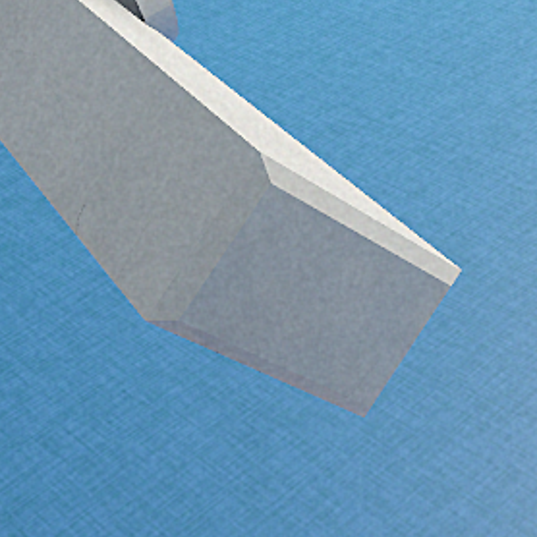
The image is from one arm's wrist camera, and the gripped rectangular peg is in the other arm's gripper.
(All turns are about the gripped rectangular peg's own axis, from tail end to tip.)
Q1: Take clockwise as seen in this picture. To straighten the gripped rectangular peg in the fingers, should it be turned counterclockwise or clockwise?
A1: Clockwise
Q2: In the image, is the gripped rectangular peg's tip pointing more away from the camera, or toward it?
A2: Toward
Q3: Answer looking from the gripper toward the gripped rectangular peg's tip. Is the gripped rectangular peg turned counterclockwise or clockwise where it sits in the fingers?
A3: Clockwise
